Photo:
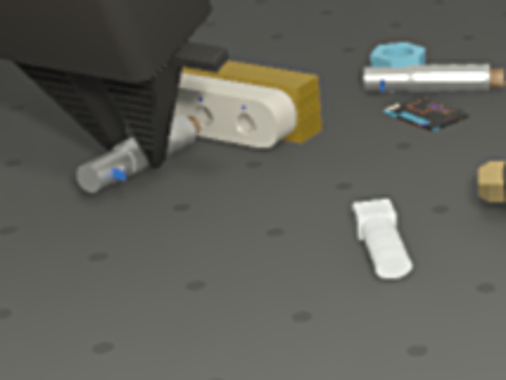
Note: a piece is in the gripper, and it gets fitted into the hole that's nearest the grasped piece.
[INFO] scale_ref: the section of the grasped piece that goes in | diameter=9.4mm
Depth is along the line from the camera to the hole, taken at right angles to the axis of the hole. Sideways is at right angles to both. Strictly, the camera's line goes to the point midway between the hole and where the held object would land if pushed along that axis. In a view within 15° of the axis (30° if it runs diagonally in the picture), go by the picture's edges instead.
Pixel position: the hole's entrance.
(203,116)
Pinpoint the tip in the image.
(192,124)
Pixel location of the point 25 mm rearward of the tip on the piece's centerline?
(158,142)
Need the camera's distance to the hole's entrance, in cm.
63.5 cm
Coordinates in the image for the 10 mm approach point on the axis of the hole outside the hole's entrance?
(189,123)
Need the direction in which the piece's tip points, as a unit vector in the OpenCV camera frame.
[0.40, -0.36, 0.84]
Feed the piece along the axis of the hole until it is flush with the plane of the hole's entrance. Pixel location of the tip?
(205,117)
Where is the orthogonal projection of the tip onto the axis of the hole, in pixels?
(190,123)
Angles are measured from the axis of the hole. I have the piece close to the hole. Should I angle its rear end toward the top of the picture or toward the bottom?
Bottom
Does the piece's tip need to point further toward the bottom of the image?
No
